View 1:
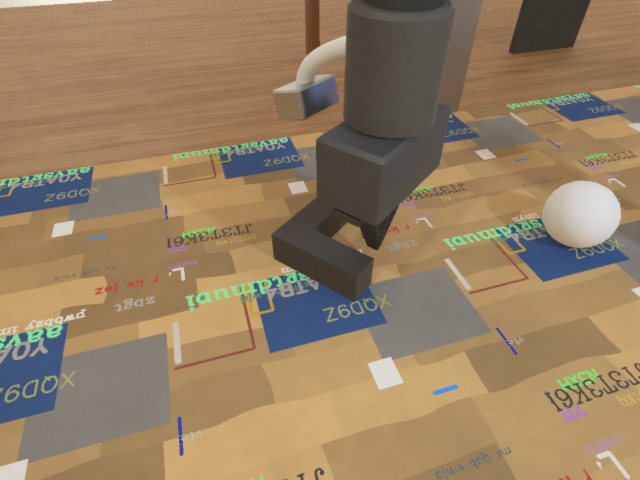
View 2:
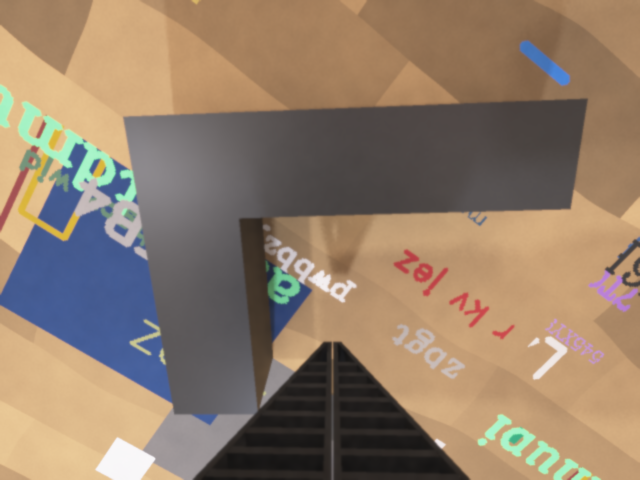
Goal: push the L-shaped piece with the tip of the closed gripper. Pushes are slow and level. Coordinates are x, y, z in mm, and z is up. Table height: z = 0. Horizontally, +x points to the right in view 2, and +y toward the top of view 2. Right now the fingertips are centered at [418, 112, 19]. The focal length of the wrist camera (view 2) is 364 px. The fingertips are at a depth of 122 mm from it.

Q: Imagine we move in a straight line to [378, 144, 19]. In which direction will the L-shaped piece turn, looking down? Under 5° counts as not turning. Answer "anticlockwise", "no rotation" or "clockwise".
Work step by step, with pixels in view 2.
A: The push goes from [332, 355] to [206, 263].
In view 2, it goes mostly left.
The center of mass is at [298, 214].
The push's line passes below the center of mass.
Pushing left, below the center of mass, turns it clockwise.
Answer: clockwise

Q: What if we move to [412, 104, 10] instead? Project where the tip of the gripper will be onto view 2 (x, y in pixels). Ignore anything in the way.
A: [318, 358]

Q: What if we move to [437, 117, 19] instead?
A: [391, 341]
